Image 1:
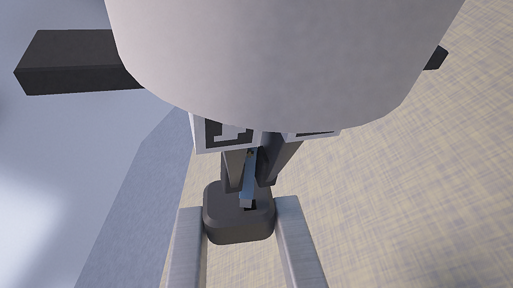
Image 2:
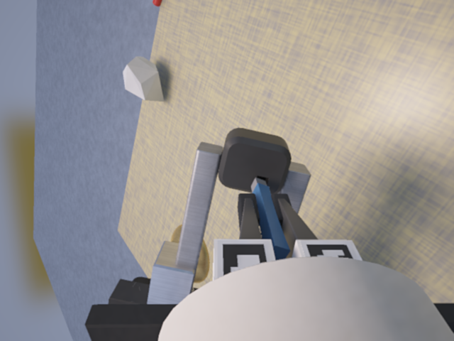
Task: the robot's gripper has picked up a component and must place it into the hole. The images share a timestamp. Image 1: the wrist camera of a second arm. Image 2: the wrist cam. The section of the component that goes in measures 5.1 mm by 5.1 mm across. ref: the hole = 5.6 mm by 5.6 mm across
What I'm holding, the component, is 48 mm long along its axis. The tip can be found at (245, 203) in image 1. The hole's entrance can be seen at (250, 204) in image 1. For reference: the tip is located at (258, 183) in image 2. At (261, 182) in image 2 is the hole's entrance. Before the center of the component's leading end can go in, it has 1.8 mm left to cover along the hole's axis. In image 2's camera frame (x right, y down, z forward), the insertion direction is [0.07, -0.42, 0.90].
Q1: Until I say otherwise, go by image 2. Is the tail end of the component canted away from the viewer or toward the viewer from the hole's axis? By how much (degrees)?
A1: Away, 2 degrees
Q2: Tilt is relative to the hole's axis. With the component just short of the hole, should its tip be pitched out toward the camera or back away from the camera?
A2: Back away from the camera
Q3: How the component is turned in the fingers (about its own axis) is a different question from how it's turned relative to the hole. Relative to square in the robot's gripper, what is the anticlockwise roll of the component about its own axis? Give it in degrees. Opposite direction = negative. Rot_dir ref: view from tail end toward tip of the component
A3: -20
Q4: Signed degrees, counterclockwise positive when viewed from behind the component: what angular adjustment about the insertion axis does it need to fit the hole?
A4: +11
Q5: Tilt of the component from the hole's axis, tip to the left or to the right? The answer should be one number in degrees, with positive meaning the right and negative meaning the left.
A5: -6
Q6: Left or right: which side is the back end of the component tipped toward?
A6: Right
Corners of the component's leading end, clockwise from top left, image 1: (240, 198), (252, 199), (251, 208), (239, 207)
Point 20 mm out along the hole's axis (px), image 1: (247, 173)
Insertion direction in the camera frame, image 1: [0.03, 0.77, 0.64]
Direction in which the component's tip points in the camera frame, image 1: [-0.08, 0.78, 0.63]
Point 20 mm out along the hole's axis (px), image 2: (263, 204)
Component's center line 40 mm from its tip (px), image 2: (273, 239)
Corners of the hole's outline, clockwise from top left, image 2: (257, 175), (268, 178), (265, 188), (254, 185)
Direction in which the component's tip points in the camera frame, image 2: [-0.03, -0.44, 0.90]
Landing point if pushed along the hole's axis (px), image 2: (257, 181)
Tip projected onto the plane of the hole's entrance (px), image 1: (246, 205)
